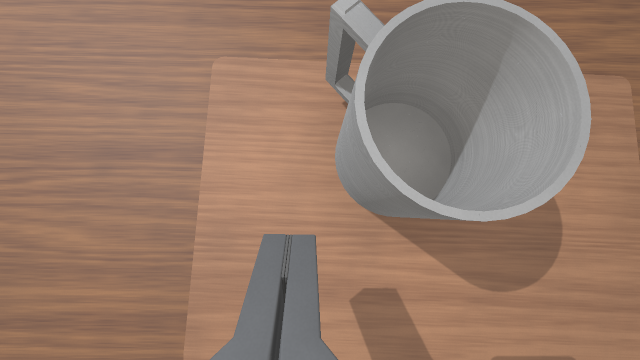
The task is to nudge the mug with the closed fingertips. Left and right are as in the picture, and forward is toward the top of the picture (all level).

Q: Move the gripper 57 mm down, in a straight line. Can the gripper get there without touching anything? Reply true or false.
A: true

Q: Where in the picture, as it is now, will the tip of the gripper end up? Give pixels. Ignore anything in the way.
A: (299, 238)

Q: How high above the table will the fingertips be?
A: 18 mm

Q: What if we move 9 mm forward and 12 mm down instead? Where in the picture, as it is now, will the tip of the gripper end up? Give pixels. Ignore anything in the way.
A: (293, 227)

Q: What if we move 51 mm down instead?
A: (298, 239)

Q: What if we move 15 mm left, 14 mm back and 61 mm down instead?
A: (275, 259)

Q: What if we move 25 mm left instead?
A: (232, 251)

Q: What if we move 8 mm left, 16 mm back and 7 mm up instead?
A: (268, 297)

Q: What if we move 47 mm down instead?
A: (298, 240)
